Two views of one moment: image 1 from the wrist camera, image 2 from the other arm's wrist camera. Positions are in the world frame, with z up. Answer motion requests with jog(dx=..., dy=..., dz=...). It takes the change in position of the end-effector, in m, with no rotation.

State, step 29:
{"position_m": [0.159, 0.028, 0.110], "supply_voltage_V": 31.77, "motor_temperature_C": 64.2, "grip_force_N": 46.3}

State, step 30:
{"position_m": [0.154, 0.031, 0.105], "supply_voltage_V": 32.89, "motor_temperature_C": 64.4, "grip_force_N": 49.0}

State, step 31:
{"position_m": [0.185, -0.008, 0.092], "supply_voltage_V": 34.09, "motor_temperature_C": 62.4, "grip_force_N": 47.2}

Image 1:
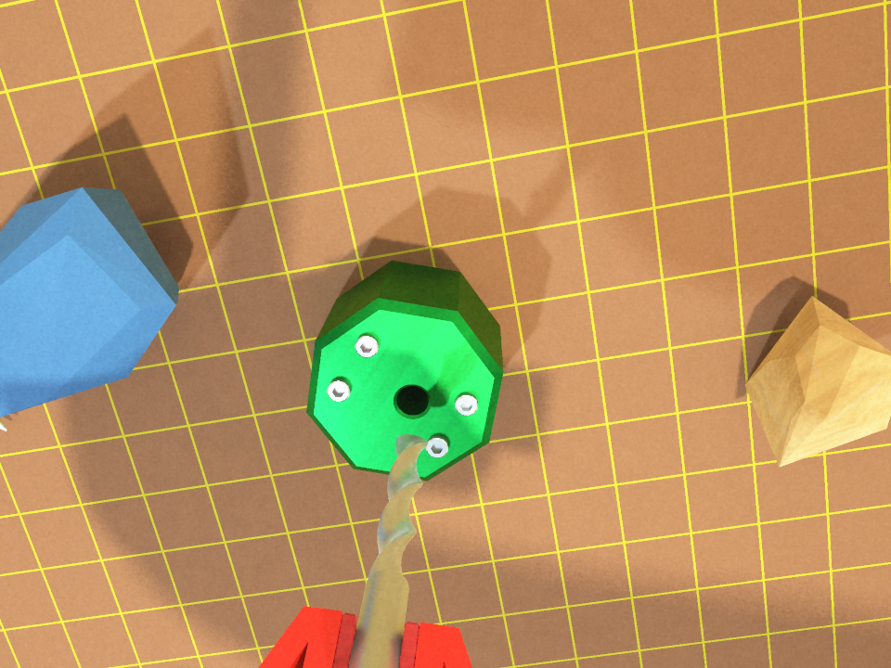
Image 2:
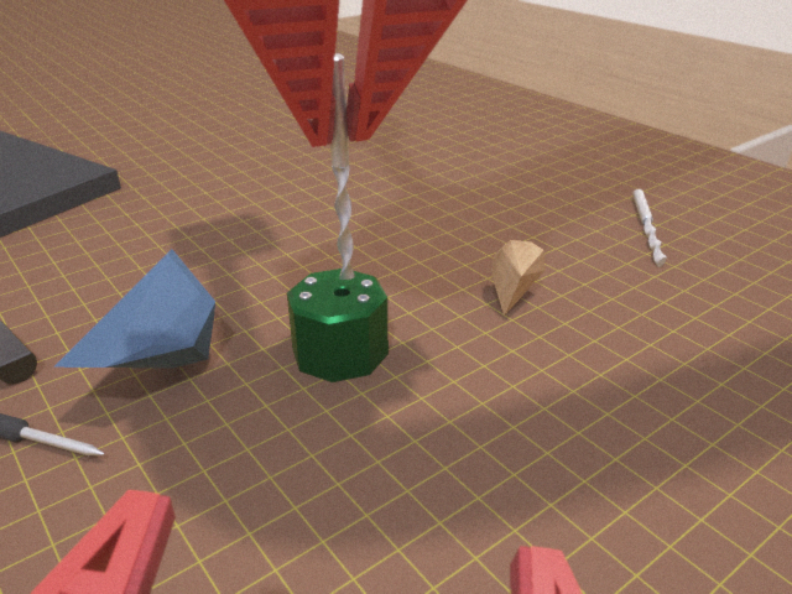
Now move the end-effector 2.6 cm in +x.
jog(dx=0.026, dy=0.000, dz=0.000)
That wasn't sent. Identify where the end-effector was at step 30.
[0.154, 0.031, 0.105]
